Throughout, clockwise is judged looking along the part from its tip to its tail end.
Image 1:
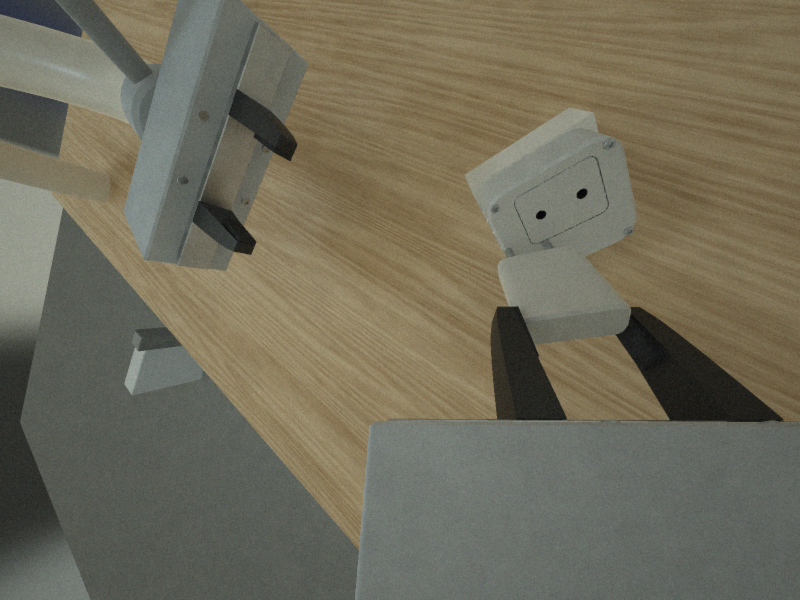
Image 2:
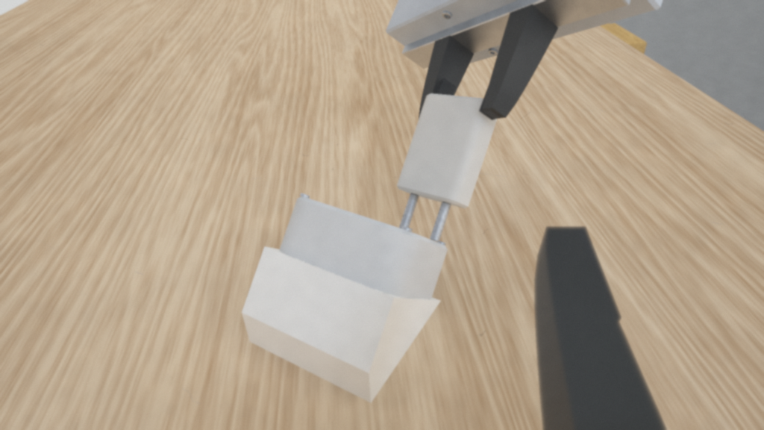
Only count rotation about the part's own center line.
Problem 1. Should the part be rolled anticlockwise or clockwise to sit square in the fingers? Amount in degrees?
anticlockwise, 17 degrees
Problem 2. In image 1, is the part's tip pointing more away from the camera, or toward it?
away
